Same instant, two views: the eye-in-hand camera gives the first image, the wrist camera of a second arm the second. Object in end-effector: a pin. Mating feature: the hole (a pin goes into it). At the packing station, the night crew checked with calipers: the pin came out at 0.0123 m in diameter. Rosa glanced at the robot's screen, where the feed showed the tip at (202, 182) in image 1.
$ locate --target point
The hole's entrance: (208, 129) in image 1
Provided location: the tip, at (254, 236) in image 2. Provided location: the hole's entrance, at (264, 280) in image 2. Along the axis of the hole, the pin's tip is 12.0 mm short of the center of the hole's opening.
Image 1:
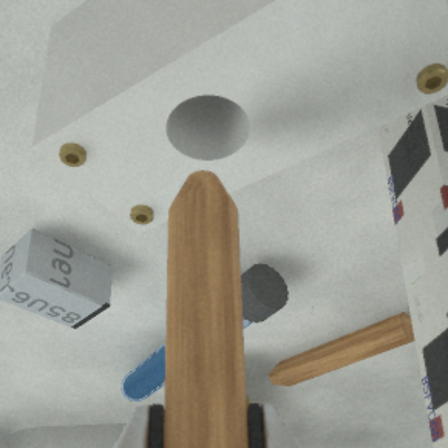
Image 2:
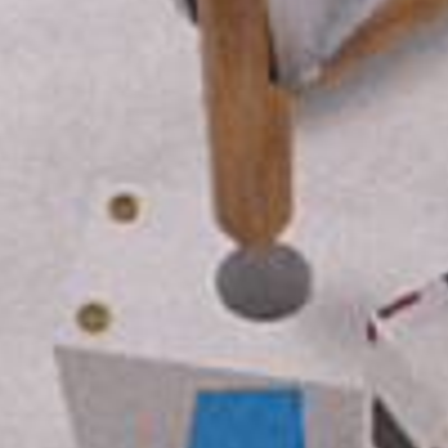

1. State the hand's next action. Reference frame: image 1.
It's lined up and straight, so guide it straight in.
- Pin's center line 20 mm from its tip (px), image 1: (203, 275)
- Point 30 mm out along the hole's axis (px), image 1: (209, 262)
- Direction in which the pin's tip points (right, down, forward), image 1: [-0.01, -0.90, 0.44]
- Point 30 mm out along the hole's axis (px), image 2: (260, 165)
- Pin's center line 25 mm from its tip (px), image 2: (250, 135)
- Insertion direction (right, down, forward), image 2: [0.02, 0.56, 0.83]
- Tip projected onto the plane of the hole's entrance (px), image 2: (256, 280)
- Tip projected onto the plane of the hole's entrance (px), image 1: (202, 133)
